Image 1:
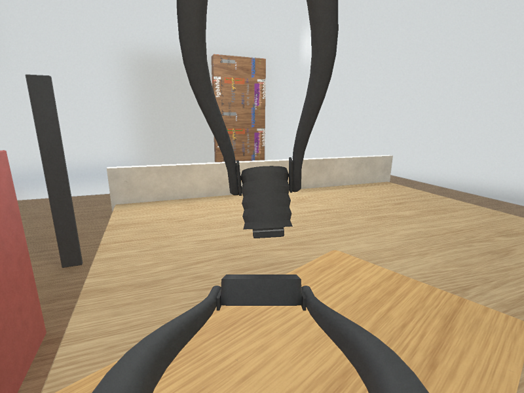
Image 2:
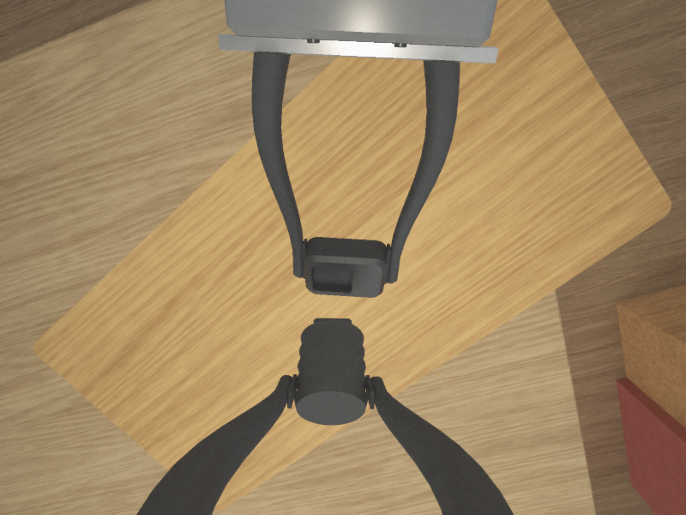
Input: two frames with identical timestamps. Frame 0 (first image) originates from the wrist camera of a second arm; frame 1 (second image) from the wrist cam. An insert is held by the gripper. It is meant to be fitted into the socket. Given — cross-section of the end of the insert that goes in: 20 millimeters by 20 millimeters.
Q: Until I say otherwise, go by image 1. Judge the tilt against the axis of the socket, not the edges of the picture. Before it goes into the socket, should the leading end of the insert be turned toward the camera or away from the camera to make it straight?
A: toward
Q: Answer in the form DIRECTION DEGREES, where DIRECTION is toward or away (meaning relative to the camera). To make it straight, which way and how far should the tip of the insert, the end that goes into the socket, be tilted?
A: toward 11.0
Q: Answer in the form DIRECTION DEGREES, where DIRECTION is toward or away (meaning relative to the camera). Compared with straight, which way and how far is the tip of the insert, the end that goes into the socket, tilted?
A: away 11.0
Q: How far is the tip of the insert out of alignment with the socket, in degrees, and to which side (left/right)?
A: 3.1 degrees, right
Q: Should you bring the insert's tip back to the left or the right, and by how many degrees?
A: The left, 3.1°
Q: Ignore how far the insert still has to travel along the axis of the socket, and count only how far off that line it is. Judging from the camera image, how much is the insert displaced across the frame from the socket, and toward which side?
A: 3 mm toward the left
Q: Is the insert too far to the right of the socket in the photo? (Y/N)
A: N
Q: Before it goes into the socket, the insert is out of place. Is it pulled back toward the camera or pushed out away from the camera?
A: Pushed out
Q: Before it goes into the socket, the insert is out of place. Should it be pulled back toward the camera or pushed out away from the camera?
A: Pulled back
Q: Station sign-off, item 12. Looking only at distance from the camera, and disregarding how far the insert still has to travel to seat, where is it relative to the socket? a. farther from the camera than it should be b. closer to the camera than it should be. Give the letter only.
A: a
